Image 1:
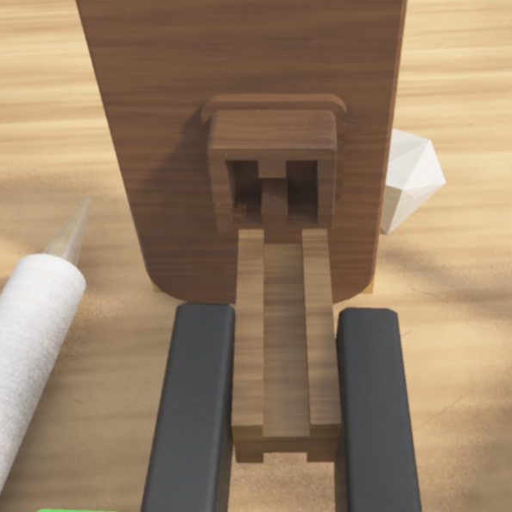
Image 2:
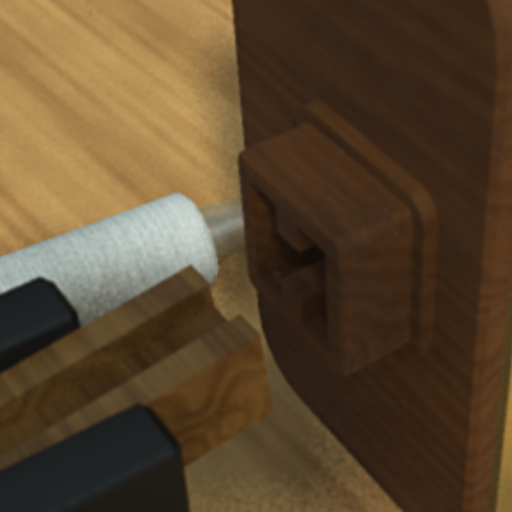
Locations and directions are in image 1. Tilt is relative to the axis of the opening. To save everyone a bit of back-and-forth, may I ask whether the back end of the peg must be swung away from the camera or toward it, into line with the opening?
Toward

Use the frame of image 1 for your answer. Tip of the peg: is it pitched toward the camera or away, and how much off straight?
Toward, 5°

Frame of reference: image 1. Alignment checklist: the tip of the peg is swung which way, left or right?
left

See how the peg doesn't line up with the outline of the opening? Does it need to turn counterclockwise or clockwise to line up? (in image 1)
counterclockwise

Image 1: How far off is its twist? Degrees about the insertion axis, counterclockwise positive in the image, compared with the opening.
-2

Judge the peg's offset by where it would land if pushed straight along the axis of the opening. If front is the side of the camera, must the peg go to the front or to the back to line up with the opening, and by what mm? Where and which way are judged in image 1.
To the front, 5.1 mm.

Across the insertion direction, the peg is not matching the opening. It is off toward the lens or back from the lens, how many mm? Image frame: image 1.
Back from the lens, 5.1 mm.

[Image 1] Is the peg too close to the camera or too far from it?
Too far

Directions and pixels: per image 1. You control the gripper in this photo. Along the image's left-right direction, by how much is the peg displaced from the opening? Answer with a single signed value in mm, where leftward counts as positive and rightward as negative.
-2.1 mm
